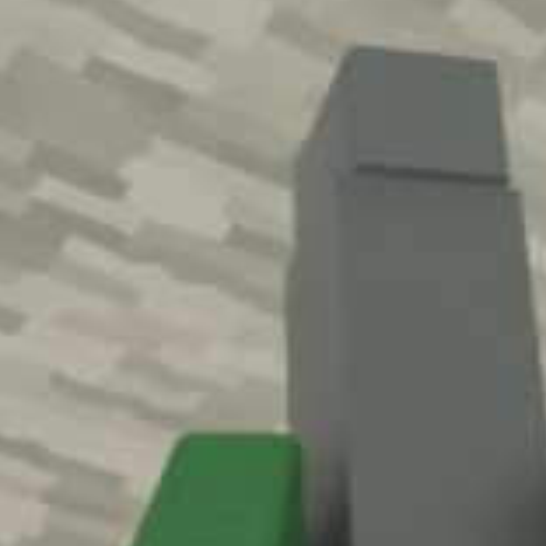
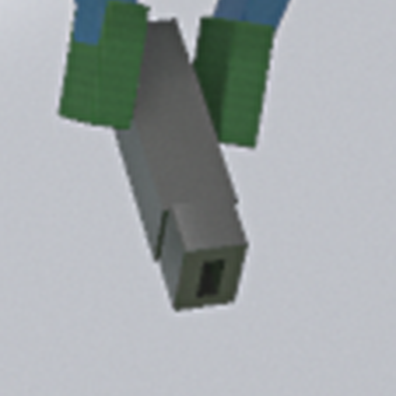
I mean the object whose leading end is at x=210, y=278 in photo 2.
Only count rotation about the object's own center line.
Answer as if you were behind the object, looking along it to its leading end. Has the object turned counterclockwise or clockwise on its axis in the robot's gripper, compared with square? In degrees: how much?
Clockwise, 18.7°

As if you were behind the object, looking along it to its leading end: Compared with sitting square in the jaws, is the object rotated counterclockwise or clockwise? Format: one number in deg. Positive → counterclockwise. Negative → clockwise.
-18.7

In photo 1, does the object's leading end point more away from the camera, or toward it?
Away

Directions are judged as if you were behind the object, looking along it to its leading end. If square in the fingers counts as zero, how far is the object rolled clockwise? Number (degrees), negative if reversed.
18.7

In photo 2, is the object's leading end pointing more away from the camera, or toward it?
Toward

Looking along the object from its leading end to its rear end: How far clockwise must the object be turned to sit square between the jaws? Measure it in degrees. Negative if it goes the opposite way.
18.7
